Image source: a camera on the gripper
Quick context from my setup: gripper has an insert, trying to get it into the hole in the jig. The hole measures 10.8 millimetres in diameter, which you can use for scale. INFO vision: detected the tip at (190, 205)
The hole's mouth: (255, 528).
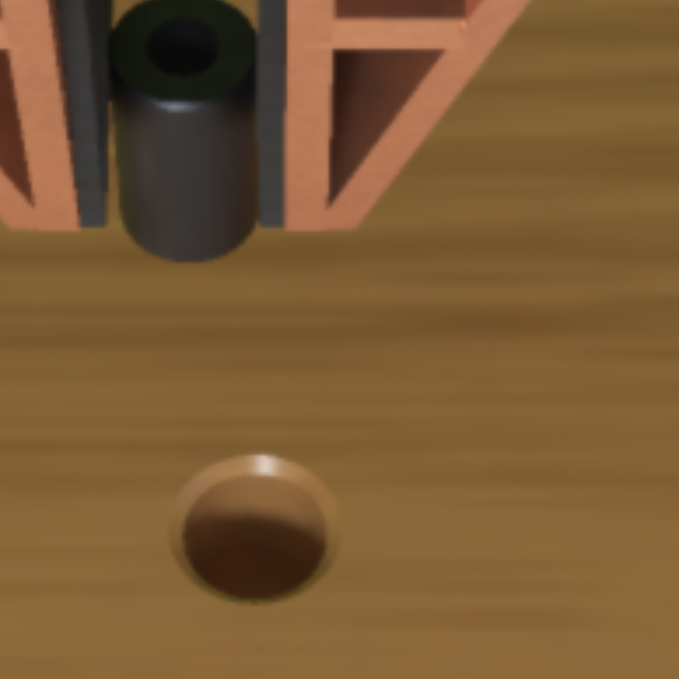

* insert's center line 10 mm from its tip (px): (185, 100)
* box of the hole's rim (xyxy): [182, 467, 327, 591]
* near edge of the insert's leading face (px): (191, 263)
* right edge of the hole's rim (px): (327, 526)
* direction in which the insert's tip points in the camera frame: [0.00, 0.47, 0.88]
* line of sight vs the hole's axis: 31°
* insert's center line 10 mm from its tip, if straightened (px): (185, 100)
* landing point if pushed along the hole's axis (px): (205, 544)
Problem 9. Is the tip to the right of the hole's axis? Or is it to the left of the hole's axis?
left
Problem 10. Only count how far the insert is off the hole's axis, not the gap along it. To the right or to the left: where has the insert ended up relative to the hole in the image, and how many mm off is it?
To the left, 3.7 mm
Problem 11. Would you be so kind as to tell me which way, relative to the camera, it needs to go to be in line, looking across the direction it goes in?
Away from the camera
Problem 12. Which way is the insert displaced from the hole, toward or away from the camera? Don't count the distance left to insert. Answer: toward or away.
toward
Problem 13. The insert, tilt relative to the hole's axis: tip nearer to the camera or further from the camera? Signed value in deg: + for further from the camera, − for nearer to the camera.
0
